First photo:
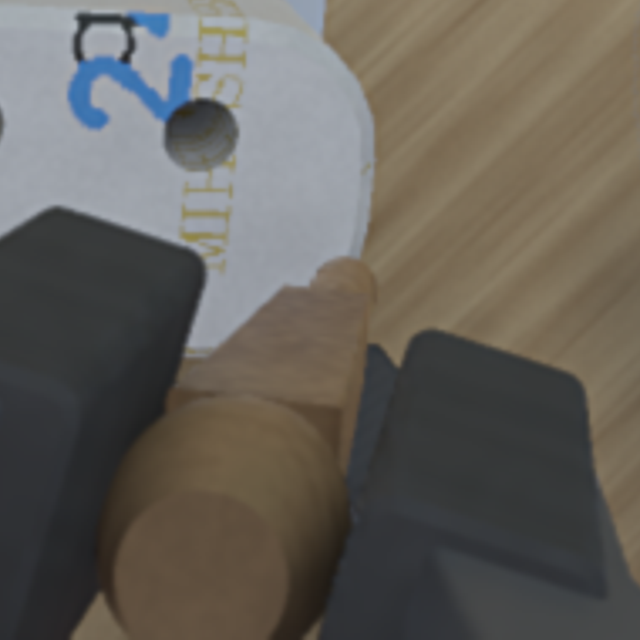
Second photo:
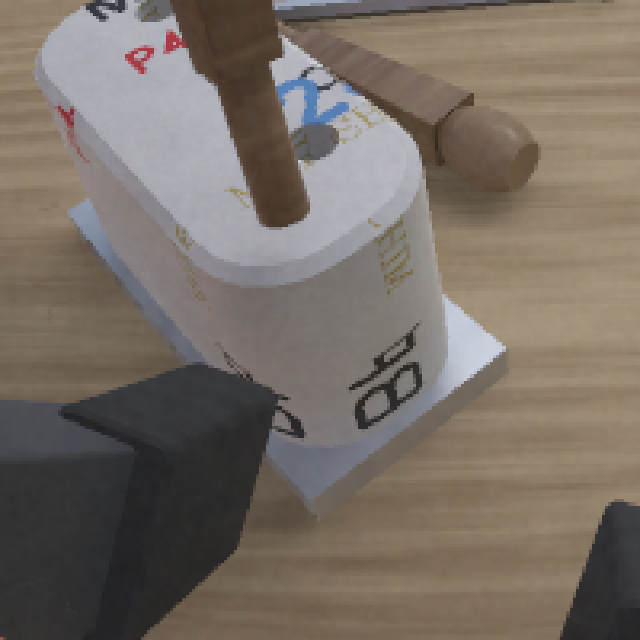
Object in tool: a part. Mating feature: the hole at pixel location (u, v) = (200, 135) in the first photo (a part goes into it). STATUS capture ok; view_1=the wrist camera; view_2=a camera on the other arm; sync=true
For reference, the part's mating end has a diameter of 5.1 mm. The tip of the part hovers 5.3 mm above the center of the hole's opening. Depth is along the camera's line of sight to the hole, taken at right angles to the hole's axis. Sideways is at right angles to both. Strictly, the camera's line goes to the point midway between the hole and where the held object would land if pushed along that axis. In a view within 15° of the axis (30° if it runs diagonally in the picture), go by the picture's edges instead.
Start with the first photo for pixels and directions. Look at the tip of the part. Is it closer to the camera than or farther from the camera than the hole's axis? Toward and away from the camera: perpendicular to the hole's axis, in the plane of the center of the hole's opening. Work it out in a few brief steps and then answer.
The first photo: tip at [345, 289], hole at [200, 135]
The second photo: tip at [285, 215], hole at [312, 141]
Let g be the gap along the axis, d the offset away from the first photo's camera, and s the offset to the right in the first photo
s ≈ 3.4 mm
In the first photo it looks 15.5 mm out along the axis: 0.3 g + 0.95 d - 0.04 s = 15.5
In the second photo it looks -6.0 mm out along the axis: 0.74 g - 0.59 d - 0.32 s = -6.0
Solving: g = 5.2 mm, d = 14.8 mm
Answer: Farther

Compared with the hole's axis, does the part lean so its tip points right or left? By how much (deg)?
12° right

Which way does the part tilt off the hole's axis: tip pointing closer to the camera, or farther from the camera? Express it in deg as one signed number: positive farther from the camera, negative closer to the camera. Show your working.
Tip at [345, 289]
50 mm back along its center line: [242, 496]
If it were straight, that would be at [562, 634]
The difference has a component of 258.6 px closer to the camera
At about 18.12 px/mm, that's 258.6 / 18.12 = 14.3 mm
Its tail end leans asin(14.3 / 50) = 17° that way, so its tip points farther from the camera
Answer: 17
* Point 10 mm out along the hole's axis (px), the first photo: [221, 172]
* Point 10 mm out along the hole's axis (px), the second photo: [295, 69]
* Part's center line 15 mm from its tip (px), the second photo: [240, 66]
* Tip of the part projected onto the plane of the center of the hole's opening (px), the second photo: [296, 251]
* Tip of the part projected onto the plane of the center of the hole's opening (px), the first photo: [330, 266]
